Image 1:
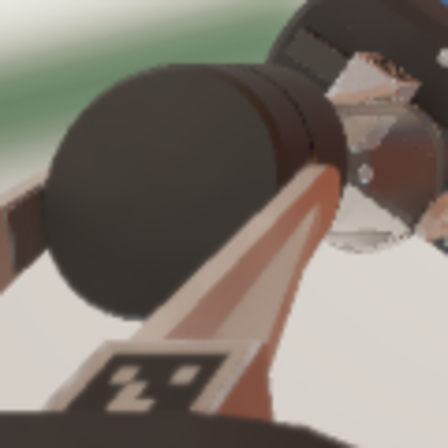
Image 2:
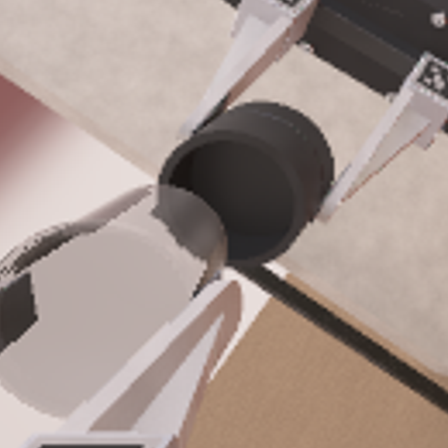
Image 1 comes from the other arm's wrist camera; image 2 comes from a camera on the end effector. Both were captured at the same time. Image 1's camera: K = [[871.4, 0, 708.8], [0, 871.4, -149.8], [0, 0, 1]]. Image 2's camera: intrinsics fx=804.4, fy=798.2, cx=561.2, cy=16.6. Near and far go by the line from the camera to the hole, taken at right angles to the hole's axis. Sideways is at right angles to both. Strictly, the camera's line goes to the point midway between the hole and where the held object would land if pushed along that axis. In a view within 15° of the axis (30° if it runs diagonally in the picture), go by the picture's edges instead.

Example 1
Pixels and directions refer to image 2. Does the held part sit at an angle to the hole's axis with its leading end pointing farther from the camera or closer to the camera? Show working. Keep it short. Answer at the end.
If it were straight, the held part would be seen about 38° from end-on
It's seen about 29° from end-on
Its rear end leans 38 - 29 = 9° closer to the camera, so its leading end points farther from the camera
So: Farther
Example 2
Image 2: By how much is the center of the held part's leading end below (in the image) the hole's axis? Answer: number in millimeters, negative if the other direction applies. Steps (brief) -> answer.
Leading end at (158, 247), hole at (230, 201)
Gap along the axis ≈ 31.8 mm
Pushed straight in, it lands at (226, 184)
Its miss has a component of 15.0 px up in the image
Scale that way ≈ 4.14 px/mm
Offset = 15.0 / 4.14 = 3.6 mm
So: -3.6
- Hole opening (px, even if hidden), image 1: (244, 170)
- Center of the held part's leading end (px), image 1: (308, 168)
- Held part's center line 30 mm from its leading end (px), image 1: (374, 173)
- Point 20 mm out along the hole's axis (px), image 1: (297, 158)
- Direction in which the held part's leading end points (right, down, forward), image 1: [-0.11, -0.37, -0.92]
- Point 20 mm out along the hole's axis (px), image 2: (191, 239)
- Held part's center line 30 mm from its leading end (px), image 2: (93, 322)
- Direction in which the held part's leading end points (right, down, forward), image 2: [-0.13, -0.13, 0.98]
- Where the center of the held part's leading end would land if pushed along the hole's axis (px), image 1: (226, 190)
